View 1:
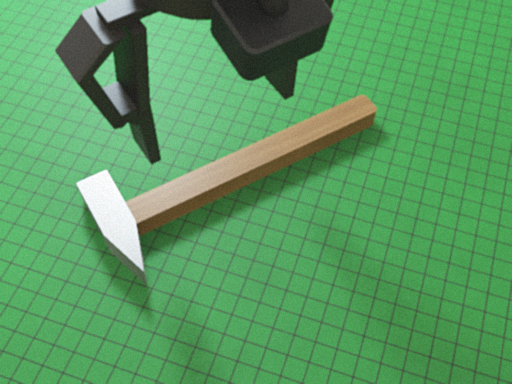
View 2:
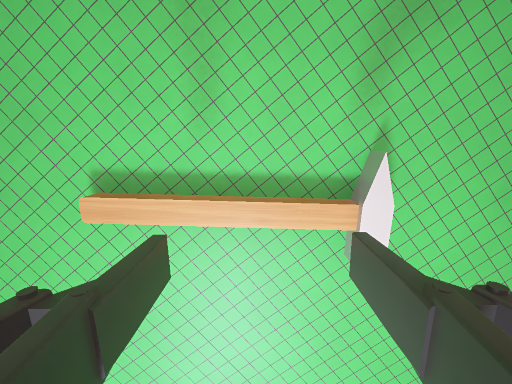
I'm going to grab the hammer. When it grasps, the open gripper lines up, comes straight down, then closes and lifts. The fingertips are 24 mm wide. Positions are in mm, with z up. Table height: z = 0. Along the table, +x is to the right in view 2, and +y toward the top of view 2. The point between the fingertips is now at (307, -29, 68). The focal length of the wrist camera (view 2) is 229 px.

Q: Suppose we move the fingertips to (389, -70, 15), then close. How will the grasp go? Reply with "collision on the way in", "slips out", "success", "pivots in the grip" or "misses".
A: success

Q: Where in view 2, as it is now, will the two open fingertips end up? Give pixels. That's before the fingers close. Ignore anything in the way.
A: (308, 273) and (427, 271)

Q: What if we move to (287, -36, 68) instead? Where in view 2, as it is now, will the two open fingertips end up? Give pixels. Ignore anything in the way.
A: (130, 270) and (309, 268)

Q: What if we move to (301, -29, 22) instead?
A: (184, 225) and (315, 223)

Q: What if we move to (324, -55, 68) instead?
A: (206, 303) and (379, 301)

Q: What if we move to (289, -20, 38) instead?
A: (157, 220) and (303, 218)
